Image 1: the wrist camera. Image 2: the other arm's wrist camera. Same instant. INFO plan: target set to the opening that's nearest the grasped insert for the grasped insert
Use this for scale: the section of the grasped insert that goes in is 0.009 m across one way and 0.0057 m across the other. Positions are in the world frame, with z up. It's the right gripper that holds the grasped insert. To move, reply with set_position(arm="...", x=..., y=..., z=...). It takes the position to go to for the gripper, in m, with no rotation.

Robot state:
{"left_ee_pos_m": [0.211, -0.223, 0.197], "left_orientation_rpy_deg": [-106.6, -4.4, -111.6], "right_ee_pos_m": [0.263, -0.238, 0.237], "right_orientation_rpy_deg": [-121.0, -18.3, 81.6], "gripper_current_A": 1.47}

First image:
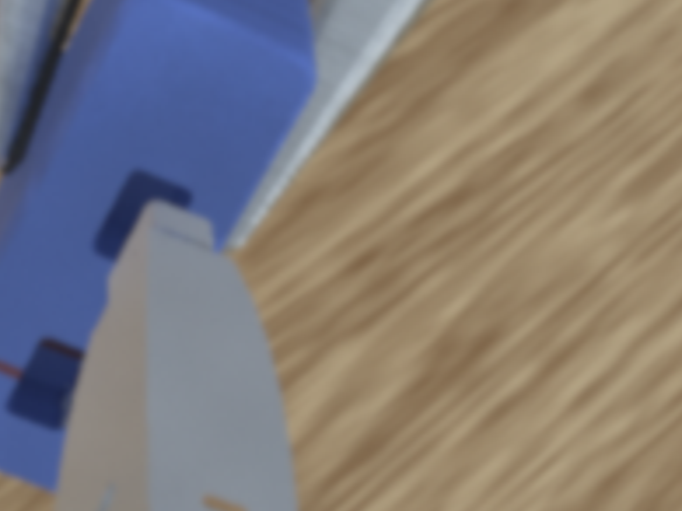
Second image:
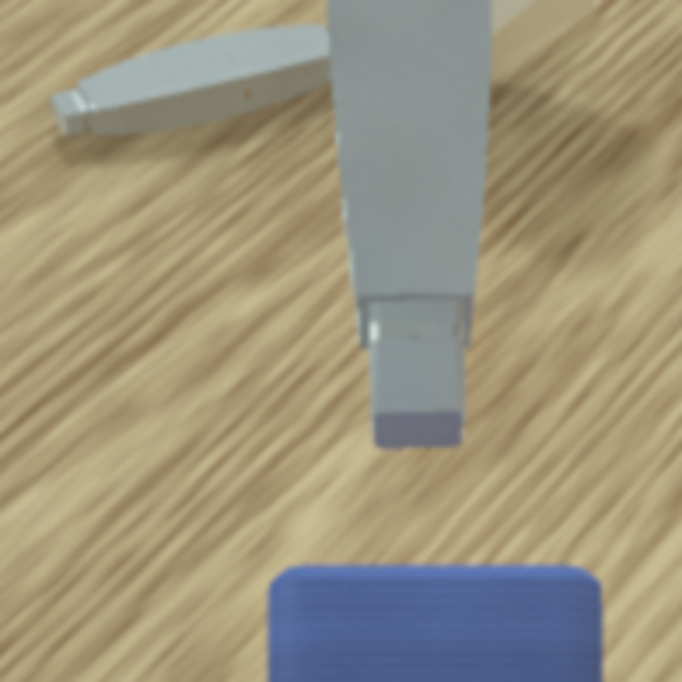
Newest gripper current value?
1.47 A

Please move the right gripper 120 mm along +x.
set_position(arm="right", x=0.383, y=-0.238, z=0.237)
